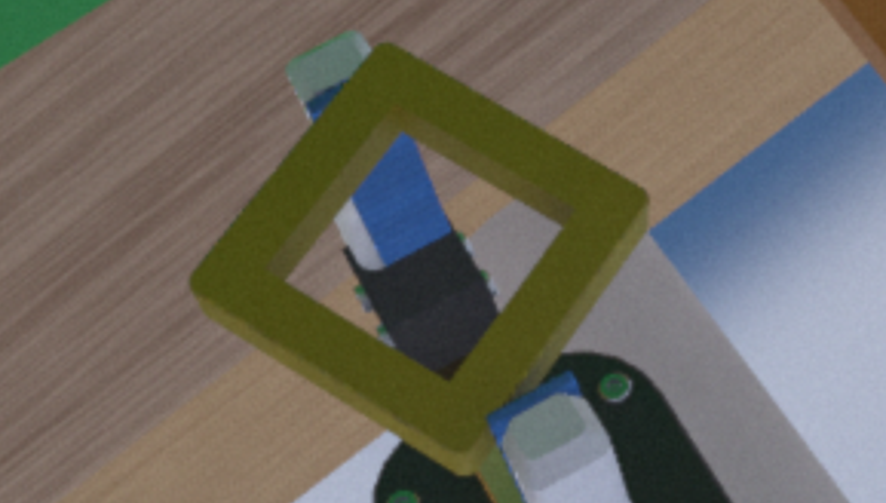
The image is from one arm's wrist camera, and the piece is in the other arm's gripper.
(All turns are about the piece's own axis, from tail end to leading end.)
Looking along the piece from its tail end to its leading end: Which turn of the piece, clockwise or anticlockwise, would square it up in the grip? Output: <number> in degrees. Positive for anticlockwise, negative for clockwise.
+28
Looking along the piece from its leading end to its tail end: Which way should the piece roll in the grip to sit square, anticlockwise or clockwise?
clockwise
